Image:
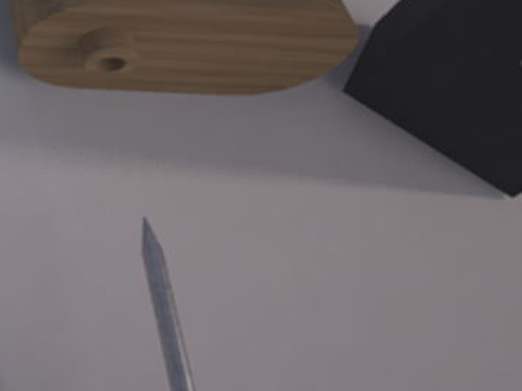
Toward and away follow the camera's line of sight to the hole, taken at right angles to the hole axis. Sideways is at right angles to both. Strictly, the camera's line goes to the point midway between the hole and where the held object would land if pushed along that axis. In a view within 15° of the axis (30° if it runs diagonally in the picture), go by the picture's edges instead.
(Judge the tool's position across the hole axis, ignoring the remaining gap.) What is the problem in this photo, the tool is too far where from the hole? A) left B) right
A
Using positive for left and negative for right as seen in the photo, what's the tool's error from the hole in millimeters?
+0.6 mm
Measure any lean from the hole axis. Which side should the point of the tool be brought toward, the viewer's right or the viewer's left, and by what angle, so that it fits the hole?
The viewer's left, 1.7°
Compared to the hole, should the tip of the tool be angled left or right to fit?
Left.
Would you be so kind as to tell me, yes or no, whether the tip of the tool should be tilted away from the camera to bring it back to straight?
Yes
